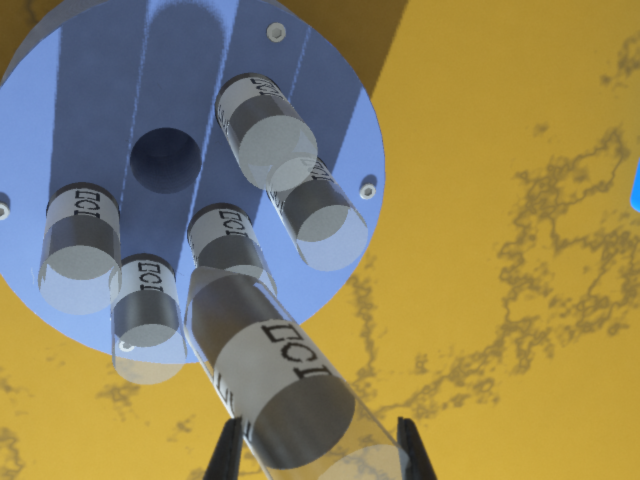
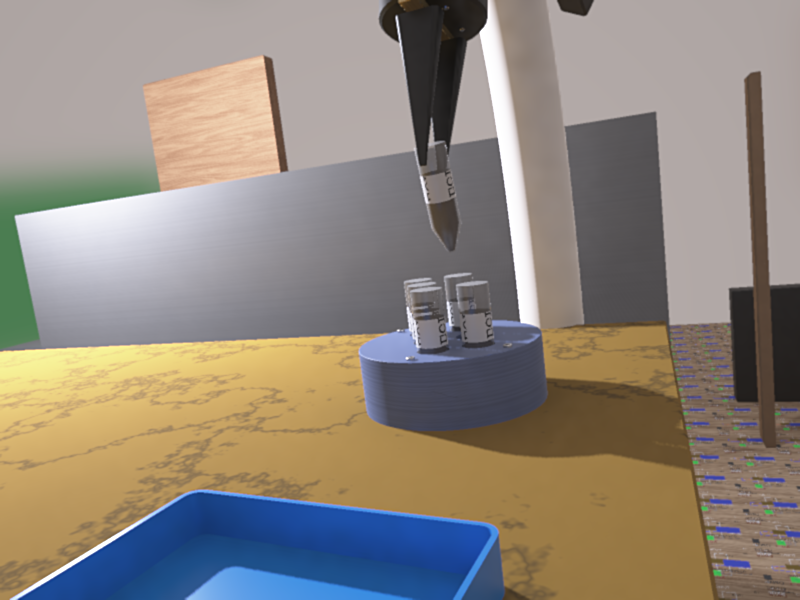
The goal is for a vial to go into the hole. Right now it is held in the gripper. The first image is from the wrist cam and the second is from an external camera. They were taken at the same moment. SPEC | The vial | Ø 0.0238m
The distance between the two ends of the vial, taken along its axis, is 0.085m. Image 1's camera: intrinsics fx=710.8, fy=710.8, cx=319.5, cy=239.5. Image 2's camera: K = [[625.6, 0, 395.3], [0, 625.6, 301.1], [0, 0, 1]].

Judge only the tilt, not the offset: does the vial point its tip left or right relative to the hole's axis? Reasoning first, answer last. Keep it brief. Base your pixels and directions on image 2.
Tip at [452, 251]
50 mm back along its center line: [439, 189]
If it were straight, that would be at [445, 187]
The difference has a component of 6.1 px left
At about 1.29 px/mm, that's 6.1 / 1.29 = 4.7 mm
Its tail end leans asin(4.7 / 50) = 5° that way, so its tip points right
Final answer: right

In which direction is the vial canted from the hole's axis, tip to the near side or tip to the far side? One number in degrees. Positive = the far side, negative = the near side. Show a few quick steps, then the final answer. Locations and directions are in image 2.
If it were straight, the vial would be seen about 86° from end-on
It's seen about 75° from end-on
Its tail end leans 86 - 75 = 11° to the near side, so its tip points to the far side
Final answer: 11
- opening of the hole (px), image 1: [166, 161]
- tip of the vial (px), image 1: [200, 275]
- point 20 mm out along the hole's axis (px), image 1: [171, 183]
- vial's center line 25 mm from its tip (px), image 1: [234, 323]
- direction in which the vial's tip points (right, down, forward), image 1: [-0.46, -0.43, 0.77]
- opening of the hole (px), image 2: [470, 335]
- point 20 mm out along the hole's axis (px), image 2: [468, 311]
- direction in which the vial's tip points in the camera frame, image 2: [0.23, 0.92, 0.31]
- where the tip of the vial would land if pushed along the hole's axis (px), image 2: [461, 336]
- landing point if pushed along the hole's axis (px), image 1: [177, 178]
